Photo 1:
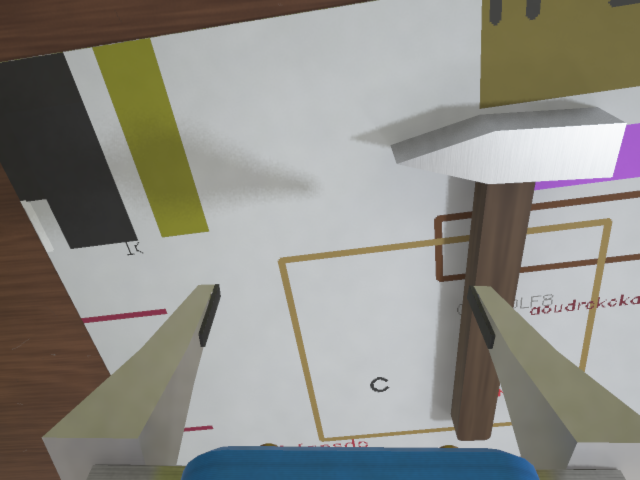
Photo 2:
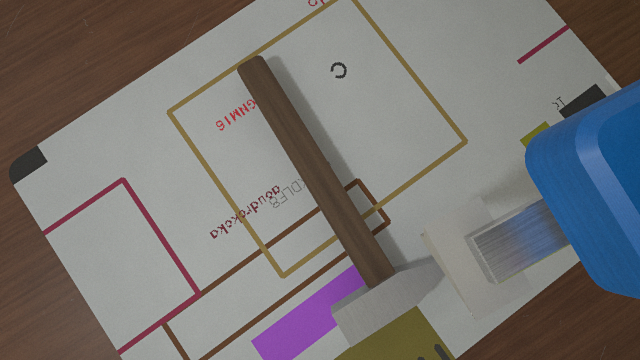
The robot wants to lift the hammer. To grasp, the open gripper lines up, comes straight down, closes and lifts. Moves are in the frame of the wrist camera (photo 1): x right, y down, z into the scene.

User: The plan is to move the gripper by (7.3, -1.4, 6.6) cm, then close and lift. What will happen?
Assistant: It's held firmly, and lifts cleanly.
